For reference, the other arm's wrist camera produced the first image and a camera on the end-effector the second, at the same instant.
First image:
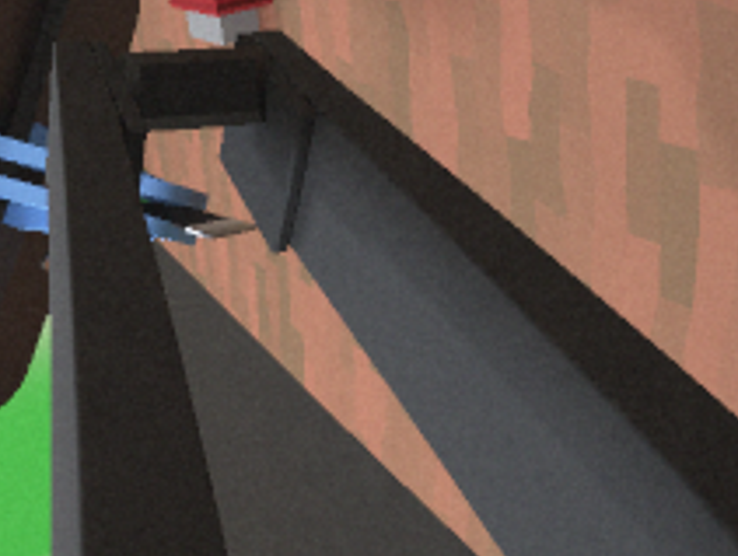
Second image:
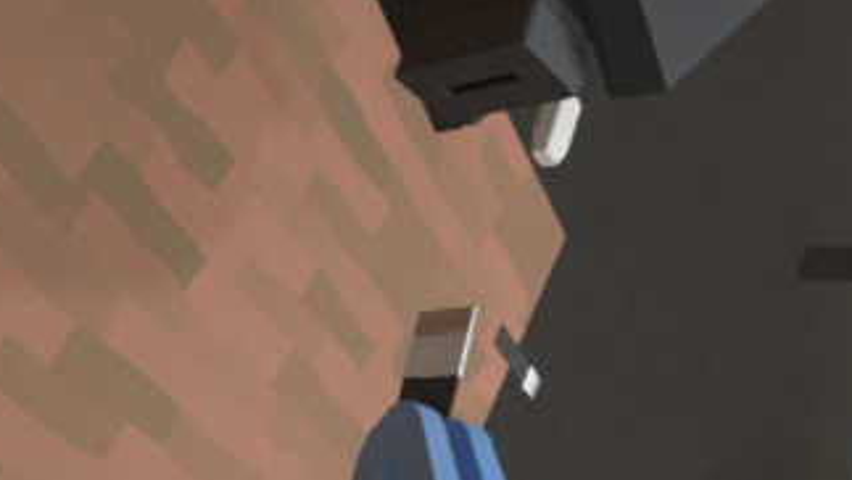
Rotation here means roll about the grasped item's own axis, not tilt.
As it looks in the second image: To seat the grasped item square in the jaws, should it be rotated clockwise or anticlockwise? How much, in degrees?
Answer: 24.1° anticlockwise

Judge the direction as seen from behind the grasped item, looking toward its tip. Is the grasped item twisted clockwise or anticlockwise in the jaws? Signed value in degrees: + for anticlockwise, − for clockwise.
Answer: -24.1

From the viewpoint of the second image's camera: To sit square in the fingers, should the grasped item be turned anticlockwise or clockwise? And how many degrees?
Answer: 24.1° anticlockwise

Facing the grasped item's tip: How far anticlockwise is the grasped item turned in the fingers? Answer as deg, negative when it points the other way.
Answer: 24.1
